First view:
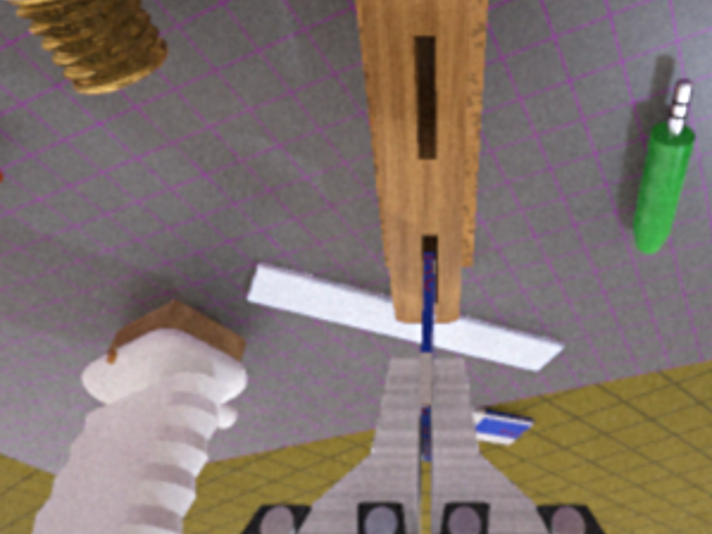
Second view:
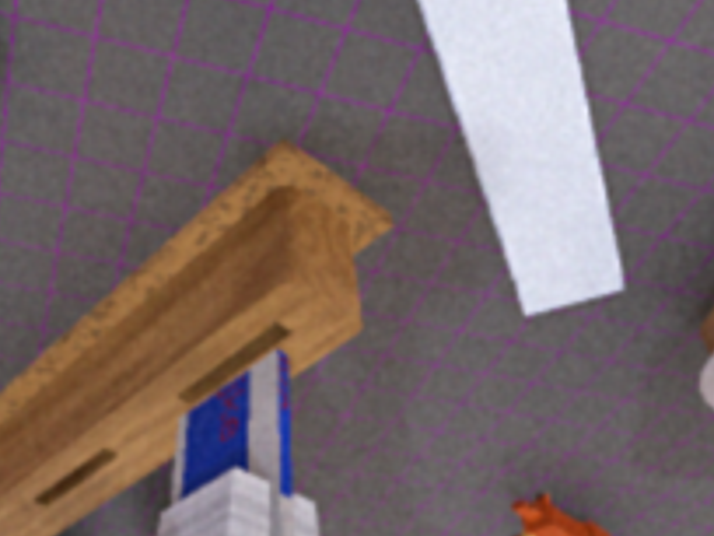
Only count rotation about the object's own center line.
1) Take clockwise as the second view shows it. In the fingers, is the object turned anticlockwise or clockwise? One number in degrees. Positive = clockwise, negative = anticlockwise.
0
